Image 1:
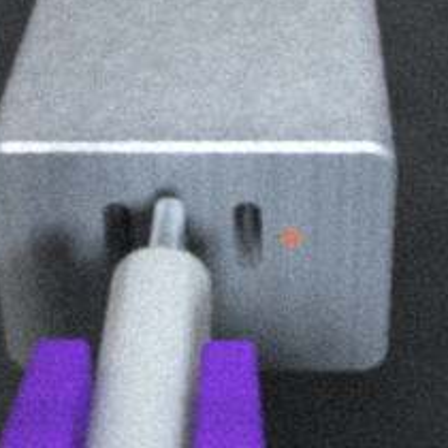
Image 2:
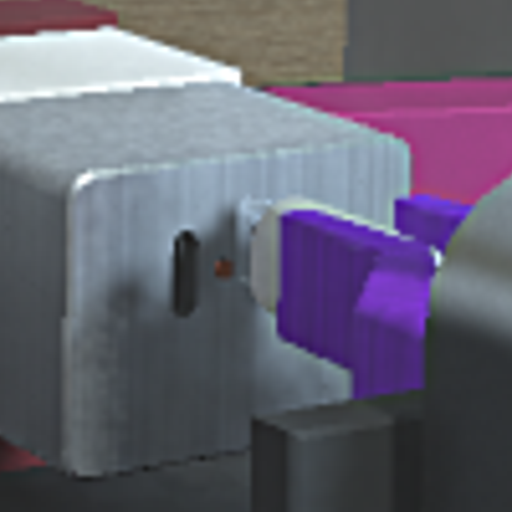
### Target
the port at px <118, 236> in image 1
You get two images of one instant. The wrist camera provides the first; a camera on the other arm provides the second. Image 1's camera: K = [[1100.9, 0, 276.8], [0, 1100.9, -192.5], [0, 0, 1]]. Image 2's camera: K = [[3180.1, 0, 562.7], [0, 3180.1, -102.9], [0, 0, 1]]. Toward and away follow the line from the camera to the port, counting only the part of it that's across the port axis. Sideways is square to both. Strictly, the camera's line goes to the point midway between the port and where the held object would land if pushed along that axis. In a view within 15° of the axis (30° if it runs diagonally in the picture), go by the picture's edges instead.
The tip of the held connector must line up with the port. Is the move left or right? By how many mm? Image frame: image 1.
left, 5 mm

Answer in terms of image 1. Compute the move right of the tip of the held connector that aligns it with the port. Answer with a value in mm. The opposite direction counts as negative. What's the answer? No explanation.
-5

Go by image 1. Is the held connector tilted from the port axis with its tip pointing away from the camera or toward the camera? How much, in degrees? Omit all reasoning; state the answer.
0°

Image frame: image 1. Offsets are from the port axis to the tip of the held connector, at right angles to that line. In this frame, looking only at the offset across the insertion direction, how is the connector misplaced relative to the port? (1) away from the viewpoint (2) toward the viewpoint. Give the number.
2
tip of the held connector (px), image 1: (170, 230)
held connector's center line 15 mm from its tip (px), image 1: (153, 372)
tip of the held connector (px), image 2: (247, 239)
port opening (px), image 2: (185, 274)
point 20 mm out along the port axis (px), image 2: (298, 323)
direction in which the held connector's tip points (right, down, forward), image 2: [-0.61, -0.13, 0.78]
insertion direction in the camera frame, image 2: [-0.61, -0.13, 0.78]
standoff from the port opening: 2 mm
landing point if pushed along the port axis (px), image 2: (233, 234)
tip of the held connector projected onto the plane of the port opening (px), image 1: (173, 210)

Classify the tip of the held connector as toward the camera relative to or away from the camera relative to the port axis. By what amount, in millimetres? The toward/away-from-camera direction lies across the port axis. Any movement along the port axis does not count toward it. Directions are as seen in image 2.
away, 3 mm

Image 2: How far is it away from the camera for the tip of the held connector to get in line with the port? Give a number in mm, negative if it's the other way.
-3
